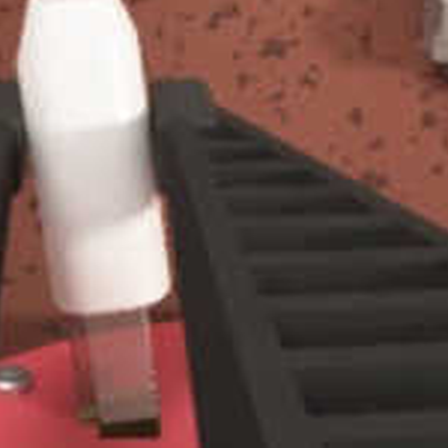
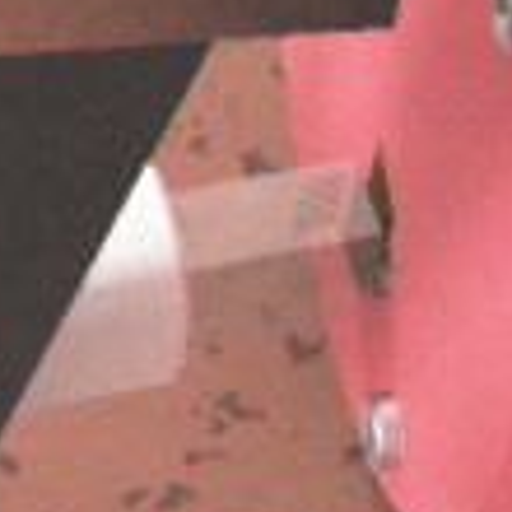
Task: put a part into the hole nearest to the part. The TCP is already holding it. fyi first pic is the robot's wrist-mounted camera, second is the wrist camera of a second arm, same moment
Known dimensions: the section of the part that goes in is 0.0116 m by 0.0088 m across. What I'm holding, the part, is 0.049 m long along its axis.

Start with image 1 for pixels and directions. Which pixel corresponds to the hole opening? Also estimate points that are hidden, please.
(129,413)
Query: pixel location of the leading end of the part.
(128,398)
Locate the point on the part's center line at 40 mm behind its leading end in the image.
(81,72)
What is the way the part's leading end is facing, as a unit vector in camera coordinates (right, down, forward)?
[0.14, 0.98, 0.14]
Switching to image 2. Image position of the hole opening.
(376,219)
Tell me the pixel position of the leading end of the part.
(360,234)
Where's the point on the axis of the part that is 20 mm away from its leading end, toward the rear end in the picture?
(100,284)
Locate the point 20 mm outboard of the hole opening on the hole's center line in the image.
(107,237)
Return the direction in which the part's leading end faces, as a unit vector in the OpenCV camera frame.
[0.98, -0.19, 0.12]
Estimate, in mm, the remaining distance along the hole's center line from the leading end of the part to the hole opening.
0.9 mm
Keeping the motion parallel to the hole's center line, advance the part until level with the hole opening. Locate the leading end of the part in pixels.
(372,233)
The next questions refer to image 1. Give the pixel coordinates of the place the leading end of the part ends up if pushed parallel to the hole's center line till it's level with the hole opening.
(128,405)
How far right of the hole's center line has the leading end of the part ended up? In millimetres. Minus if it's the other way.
-0.1
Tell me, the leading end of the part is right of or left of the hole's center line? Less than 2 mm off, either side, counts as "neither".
neither
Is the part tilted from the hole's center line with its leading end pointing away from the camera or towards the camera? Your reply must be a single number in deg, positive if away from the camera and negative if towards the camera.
-0.1
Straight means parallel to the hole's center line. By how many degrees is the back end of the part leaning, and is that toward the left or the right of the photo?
7.8°, toward the left.
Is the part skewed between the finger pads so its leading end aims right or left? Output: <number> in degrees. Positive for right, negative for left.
+7.8
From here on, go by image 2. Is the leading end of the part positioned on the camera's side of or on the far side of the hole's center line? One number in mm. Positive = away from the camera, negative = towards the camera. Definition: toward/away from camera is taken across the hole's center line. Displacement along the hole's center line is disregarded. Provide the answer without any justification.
+1.8
